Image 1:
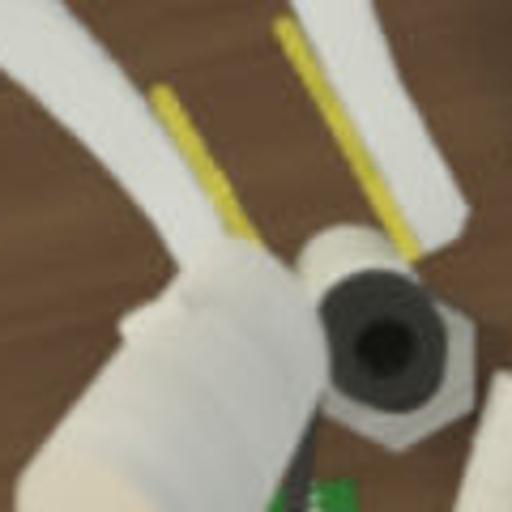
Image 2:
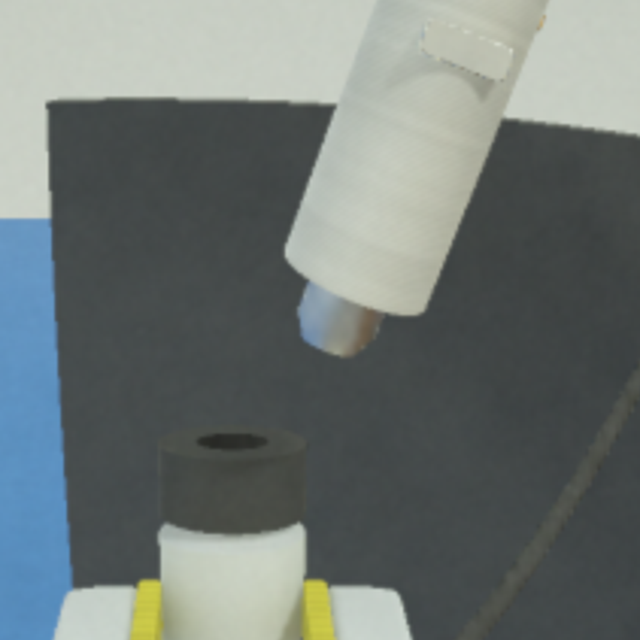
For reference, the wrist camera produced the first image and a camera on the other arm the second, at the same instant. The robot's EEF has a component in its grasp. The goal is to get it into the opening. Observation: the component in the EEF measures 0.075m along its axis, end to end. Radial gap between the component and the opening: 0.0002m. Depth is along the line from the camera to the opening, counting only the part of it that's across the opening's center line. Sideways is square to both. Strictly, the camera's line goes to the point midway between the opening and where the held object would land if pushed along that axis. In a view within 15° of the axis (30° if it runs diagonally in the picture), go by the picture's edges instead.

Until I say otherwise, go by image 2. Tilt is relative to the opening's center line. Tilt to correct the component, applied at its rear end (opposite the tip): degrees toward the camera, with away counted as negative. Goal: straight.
-7°
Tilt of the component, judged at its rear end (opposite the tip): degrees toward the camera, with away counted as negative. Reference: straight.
7°
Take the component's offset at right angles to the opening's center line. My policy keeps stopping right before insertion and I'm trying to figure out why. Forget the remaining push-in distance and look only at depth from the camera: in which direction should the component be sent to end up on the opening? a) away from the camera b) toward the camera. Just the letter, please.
a
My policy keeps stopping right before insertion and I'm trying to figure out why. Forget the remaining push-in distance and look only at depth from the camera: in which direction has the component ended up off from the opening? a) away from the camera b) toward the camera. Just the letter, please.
b
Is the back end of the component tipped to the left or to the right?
right
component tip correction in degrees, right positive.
18
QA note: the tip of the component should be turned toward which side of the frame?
Right
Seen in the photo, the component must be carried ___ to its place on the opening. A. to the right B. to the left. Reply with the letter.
B
